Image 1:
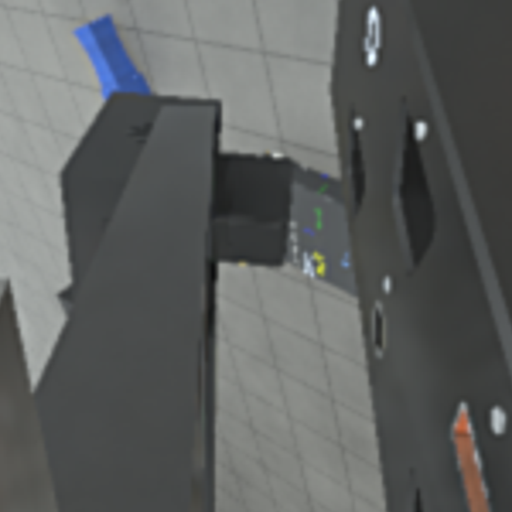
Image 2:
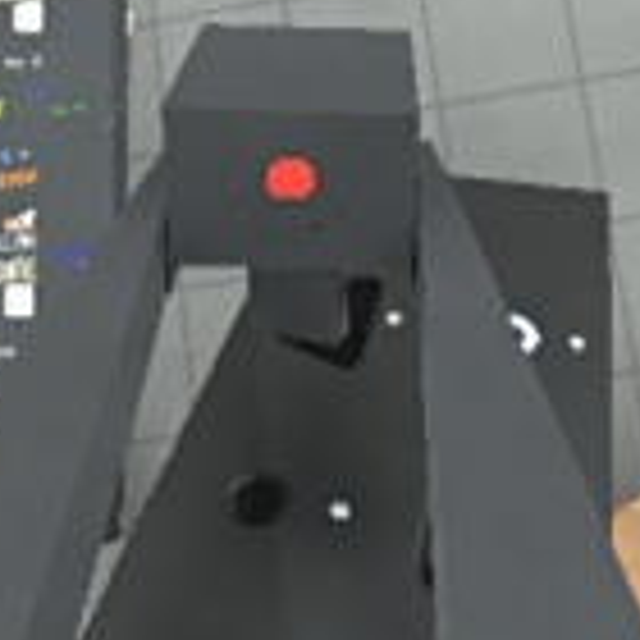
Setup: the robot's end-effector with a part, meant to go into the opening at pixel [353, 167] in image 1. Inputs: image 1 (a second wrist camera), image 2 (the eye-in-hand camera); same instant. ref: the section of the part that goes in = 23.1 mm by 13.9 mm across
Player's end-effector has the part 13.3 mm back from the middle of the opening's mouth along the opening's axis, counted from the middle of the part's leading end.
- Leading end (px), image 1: (289, 218)
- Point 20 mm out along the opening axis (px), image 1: (252, 166)
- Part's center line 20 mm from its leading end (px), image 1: (181, 208)
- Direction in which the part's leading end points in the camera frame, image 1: [0.99, 0.09, -0.06]
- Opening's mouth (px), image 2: (328, 311)
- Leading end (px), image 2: (300, 299)
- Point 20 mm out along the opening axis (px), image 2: (325, 211)
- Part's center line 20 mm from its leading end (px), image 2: (300, 178)
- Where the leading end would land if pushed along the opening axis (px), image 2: (303, 366)
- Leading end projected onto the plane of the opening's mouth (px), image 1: (360, 218)
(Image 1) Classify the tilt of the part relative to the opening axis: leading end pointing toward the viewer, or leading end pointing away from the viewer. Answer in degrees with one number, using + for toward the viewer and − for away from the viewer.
5
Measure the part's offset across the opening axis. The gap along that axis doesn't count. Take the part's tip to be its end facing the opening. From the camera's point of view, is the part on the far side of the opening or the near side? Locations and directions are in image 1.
The near side
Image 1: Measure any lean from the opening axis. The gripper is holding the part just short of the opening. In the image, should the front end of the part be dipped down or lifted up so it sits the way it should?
up
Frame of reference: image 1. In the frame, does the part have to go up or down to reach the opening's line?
It has to go up in the frame.
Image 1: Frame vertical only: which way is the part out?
Toward the bottom
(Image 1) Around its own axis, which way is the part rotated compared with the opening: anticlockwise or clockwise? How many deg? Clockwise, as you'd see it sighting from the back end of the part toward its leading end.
11° anticlockwise
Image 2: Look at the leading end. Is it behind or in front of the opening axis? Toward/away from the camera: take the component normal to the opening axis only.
In front
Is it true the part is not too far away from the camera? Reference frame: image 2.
Yes
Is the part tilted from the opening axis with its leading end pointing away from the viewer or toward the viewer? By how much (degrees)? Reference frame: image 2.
6° toward
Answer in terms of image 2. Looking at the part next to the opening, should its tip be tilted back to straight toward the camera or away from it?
Its tip should be tilted back away from the camera.
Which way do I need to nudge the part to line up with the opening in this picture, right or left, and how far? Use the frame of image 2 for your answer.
Right, 4.3 mm
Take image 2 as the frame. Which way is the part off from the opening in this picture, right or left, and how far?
Left, 4.3 mm
